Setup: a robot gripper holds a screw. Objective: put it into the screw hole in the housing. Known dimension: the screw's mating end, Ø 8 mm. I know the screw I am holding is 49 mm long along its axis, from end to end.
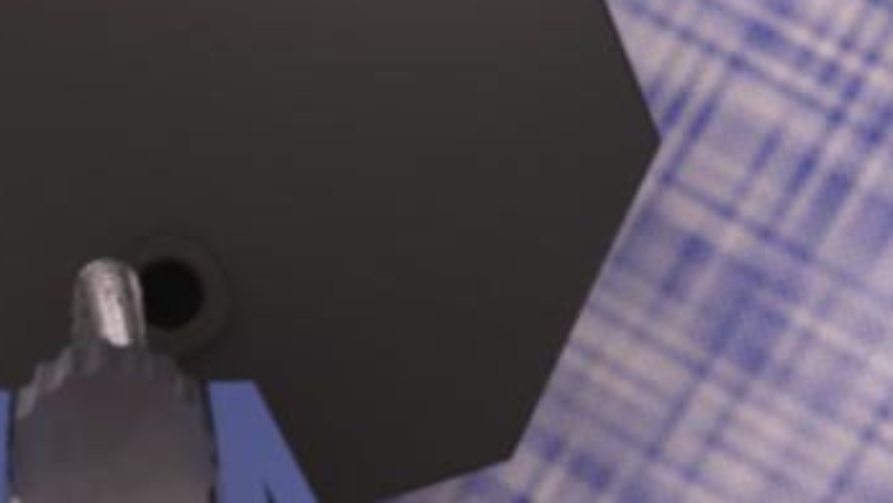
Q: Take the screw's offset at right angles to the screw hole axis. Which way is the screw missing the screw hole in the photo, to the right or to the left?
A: It's missing it to the left.
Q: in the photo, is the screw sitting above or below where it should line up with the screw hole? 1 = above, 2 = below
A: 1
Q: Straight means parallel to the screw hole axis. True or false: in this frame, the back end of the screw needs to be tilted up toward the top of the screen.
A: True
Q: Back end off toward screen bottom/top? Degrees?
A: Toward screen bottom, 16°
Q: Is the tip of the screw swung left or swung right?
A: It's swung left.
